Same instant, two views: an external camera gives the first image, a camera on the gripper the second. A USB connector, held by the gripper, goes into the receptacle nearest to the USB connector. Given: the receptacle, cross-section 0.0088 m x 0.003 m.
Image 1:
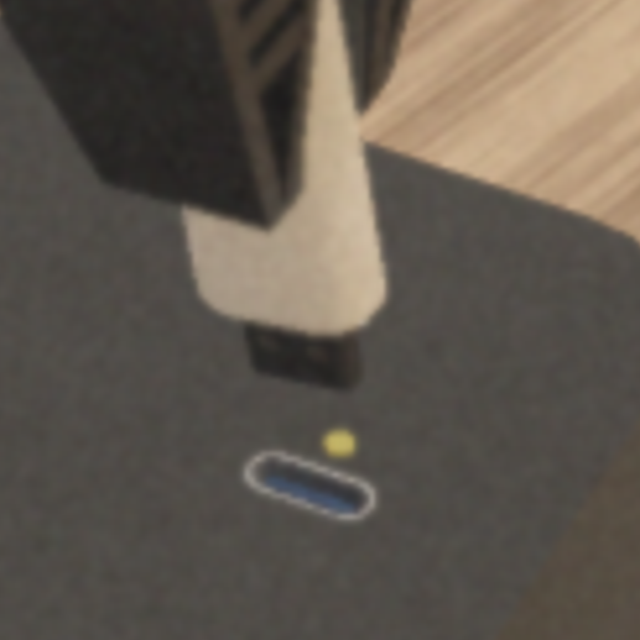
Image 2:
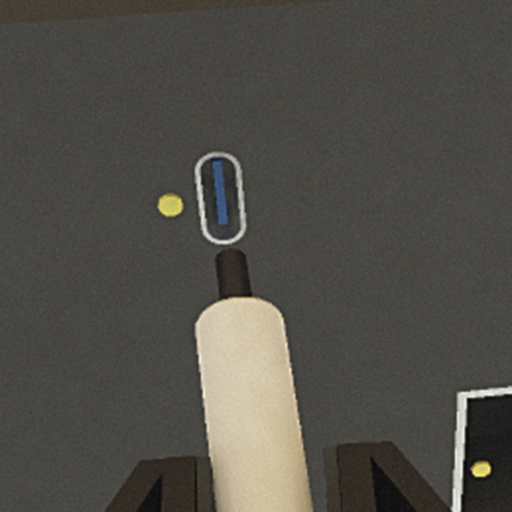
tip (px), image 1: (307, 373)
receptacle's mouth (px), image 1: (310, 486)
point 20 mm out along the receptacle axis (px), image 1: (308, 273)
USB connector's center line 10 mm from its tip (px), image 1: (286, 260)
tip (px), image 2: (233, 281)
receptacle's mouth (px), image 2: (220, 199)
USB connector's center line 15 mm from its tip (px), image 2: (253, 430)
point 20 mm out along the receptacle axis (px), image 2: (241, 357)
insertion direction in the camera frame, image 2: [-0.17, -0.76, 0.63]
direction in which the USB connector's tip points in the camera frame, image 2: [-0.17, -0.84, 0.51]
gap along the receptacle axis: 10.9 mm
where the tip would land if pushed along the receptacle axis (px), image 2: (223, 199)
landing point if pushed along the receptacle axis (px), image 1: (308, 487)

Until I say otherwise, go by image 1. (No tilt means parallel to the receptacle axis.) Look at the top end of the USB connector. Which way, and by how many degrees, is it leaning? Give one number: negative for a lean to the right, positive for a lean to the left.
+8°

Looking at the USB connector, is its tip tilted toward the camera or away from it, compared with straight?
toward

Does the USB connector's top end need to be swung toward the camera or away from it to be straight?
The top end needs to be swung toward the camera.

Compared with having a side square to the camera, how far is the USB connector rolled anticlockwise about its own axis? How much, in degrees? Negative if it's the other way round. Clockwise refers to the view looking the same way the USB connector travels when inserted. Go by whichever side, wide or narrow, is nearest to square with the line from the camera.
-33

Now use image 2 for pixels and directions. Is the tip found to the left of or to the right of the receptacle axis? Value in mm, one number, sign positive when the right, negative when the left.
0.2

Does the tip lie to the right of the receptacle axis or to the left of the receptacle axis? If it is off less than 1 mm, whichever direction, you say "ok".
ok
